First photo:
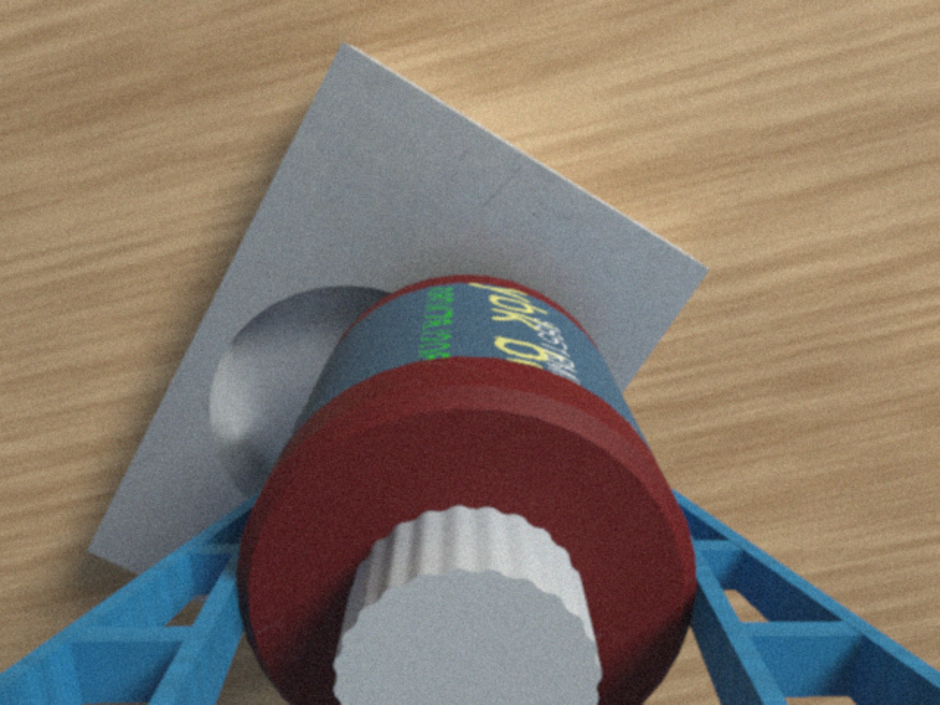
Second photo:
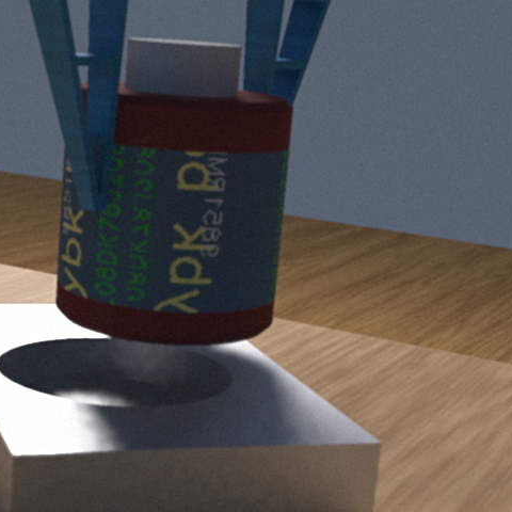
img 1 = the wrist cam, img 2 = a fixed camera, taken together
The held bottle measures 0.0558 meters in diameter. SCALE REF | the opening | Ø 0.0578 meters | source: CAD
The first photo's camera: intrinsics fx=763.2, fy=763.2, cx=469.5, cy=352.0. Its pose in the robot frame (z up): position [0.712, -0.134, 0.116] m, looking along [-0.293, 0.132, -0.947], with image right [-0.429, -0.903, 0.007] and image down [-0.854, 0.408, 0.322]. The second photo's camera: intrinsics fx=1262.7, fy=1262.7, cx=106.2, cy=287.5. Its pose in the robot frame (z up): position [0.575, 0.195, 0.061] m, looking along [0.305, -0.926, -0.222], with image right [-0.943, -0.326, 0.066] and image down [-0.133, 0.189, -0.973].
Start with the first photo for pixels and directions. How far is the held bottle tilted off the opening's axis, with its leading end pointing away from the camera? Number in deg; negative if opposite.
0.0
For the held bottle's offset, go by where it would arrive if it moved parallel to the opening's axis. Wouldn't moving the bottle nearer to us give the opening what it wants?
No
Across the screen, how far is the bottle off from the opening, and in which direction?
21.7 mm to the right
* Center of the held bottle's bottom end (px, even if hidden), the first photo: [465, 415]
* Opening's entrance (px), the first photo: [352, 423]
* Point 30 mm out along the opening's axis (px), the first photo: [327, 497]
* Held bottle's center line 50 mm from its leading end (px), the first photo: [466, 569]
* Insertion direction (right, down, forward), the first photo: [-0.01, -0.32, 0.95]
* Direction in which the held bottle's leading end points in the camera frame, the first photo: [-0.01, -0.32, 0.95]
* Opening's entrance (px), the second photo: [113, 368]
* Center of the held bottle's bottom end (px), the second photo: [163, 318]
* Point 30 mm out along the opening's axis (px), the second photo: [122, 247]
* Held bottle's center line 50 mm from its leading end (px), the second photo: [178, 123]
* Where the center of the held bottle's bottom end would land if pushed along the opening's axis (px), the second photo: [160, 349]
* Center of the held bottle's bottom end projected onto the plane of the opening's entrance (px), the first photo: [465, 398]
